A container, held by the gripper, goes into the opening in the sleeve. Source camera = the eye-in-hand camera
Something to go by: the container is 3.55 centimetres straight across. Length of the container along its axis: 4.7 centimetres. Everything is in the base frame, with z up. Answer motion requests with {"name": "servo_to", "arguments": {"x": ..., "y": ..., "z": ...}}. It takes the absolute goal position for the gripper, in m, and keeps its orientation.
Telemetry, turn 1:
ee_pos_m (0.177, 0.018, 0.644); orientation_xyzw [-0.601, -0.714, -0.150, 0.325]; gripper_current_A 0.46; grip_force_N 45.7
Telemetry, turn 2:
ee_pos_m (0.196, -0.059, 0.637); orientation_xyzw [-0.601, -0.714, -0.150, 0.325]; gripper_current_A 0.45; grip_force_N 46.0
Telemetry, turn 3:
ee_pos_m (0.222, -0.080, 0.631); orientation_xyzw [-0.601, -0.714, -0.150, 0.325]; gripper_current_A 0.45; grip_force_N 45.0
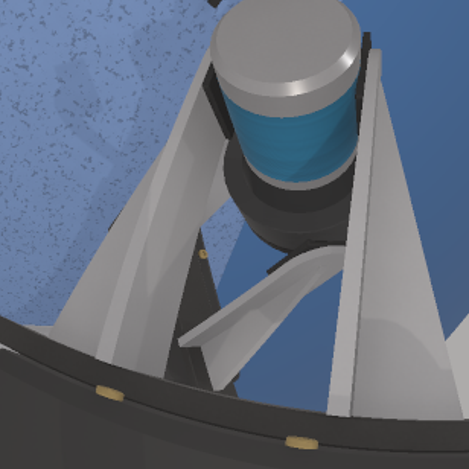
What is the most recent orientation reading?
[-0.601, -0.714, -0.150, 0.325]

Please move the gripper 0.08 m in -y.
{"name": "servo_to", "arguments": {"x": 0.222, "y": -0.160, "z": 0.631}}
